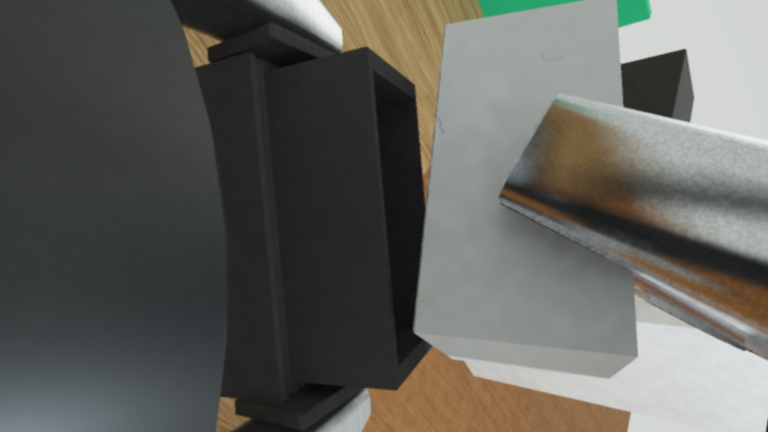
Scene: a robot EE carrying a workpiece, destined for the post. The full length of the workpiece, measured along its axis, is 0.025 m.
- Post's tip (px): [407, 215]
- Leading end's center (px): [447, 197]
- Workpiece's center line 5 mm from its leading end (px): [477, 197]
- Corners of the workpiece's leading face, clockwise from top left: [444, 24], [468, 117], [450, 358], [412, 332]
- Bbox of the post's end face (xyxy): [367, 46, 436, 390]
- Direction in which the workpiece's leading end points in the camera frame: [-0.91, 0.00, 0.42]
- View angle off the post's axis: 73°
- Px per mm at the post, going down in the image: 6.1
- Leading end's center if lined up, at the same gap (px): [438, 213]
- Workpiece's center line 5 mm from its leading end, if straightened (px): [476, 195]
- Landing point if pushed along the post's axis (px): [419, 200]
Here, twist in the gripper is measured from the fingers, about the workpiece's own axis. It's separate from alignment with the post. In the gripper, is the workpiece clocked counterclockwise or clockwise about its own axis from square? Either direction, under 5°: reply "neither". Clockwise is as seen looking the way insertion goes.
Clockwise
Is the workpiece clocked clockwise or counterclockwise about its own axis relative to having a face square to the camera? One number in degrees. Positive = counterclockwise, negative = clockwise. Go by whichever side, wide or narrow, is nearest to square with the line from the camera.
-25
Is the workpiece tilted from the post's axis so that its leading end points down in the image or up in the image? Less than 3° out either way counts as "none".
Up
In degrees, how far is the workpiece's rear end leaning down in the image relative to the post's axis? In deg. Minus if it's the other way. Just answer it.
4
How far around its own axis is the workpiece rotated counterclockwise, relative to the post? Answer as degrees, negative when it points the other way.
-25
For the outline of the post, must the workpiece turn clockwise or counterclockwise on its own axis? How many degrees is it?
Counterclockwise, 25°
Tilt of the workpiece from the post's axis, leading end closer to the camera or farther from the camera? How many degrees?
0°
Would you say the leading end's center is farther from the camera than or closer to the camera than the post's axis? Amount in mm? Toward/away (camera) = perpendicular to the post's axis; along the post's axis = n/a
Farther, 8.1 mm
